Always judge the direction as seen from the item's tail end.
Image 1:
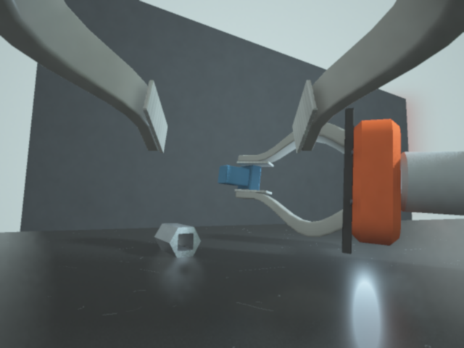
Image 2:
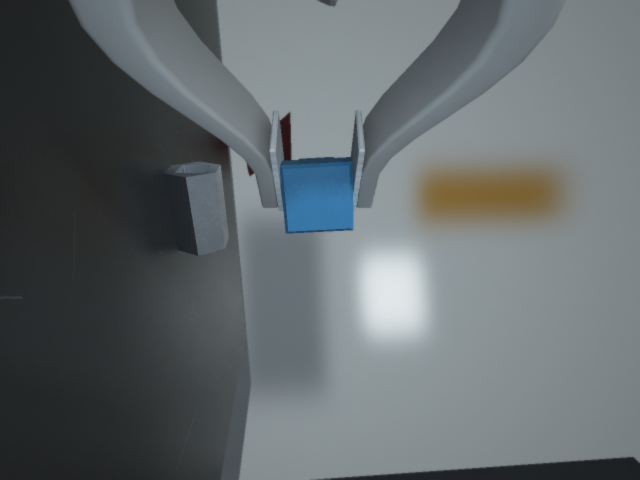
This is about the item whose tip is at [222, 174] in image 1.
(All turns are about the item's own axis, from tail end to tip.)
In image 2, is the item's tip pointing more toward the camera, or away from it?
Away

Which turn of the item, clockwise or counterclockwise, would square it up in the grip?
Clockwise
